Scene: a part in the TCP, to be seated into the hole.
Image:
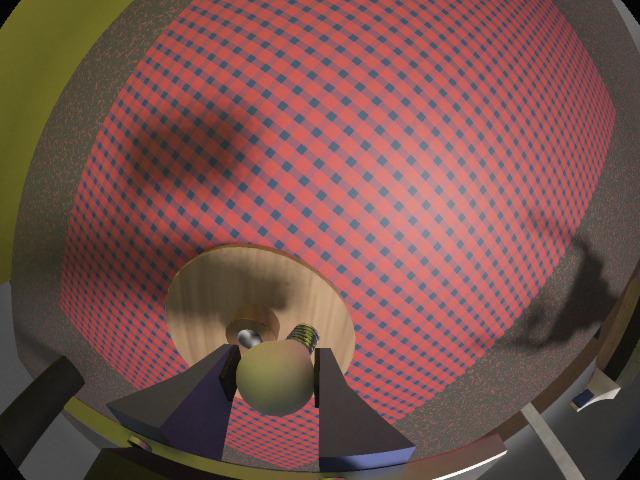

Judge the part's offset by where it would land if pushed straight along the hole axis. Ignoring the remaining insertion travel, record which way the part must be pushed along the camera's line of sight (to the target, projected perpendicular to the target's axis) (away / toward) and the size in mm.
Away, 20.5 mm
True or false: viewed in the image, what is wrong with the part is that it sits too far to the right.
True
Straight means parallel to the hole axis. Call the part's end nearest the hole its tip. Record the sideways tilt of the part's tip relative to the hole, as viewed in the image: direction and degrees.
Right, 18°
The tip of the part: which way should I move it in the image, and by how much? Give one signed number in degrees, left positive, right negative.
18°
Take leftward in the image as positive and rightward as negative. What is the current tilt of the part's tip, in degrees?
-18°
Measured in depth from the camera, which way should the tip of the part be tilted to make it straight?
Away from the camera
